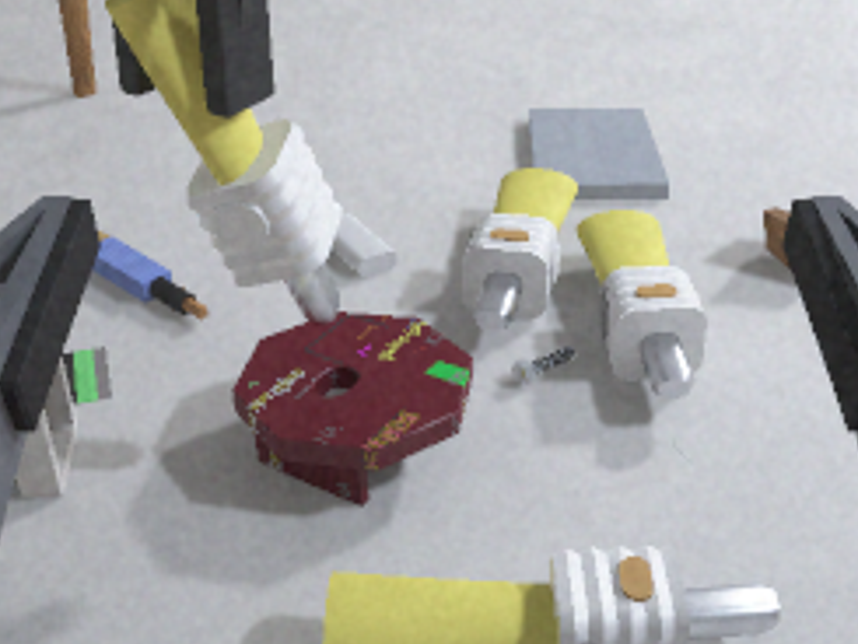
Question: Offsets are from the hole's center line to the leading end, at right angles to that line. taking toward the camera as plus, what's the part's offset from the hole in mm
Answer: +6 mm
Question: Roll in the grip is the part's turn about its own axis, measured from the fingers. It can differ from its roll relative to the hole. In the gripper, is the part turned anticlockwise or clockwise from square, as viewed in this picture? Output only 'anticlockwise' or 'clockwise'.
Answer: anticlockwise
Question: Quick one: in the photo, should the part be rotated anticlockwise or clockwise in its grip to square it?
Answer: It should be rotated clockwise in its grip.
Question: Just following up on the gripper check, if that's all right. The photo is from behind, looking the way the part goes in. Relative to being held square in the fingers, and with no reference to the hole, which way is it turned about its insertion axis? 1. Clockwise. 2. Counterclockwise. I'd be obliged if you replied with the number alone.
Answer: 2
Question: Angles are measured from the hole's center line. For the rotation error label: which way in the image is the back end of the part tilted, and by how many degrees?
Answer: Left, 21°
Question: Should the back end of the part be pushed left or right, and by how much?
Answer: Right, 21°
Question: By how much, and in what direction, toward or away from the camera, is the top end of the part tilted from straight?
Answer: 5° toward the camera
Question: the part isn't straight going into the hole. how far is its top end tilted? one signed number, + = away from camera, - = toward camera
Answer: -5°
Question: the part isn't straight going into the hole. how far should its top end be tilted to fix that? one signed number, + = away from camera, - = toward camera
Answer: +5°
